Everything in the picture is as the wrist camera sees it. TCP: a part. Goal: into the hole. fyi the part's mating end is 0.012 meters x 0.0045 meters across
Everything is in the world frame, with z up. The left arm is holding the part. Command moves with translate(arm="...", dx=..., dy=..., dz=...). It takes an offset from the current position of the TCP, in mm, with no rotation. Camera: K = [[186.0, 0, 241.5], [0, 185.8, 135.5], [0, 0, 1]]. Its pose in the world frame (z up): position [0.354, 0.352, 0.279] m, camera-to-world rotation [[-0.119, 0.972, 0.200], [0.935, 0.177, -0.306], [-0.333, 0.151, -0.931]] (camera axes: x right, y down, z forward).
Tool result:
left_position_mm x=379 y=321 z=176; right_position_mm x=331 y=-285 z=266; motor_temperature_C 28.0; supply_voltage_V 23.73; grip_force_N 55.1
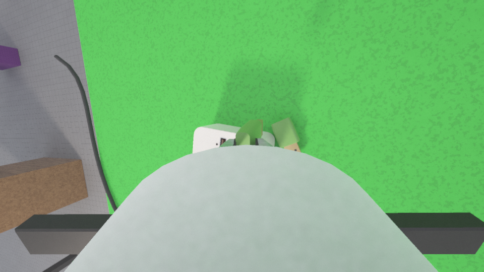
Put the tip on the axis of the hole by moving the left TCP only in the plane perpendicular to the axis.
translate(arm="left", dx=22, dy=-32, dz=0)

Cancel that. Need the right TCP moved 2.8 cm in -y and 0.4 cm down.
translate(arm="right", dx=0, dy=-28, dz=-4)

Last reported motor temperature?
28.0 C
